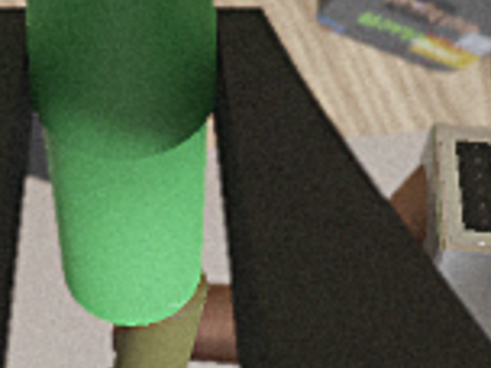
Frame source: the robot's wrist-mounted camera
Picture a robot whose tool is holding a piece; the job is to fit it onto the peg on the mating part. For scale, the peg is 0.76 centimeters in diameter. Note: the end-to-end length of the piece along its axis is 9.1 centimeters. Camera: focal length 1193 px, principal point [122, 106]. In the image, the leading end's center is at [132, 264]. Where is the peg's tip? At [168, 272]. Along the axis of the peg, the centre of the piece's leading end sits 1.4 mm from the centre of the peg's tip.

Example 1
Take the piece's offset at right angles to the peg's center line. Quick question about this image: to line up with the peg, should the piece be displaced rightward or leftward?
It should be displaced rightward.
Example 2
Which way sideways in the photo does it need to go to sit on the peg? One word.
right
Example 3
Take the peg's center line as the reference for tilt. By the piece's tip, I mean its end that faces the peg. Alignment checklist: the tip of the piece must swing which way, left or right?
left
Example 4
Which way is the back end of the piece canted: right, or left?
It's canted left.
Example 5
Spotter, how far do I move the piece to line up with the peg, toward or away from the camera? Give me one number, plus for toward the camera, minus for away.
-0.7 mm
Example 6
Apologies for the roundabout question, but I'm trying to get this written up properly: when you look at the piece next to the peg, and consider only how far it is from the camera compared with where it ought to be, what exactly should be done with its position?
Move it farther from the camera
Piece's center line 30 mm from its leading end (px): [121, 38]
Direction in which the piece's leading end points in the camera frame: [0.03, 0.63, 0.78]
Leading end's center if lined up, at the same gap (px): [170, 264]
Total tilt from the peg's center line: 6 degrees
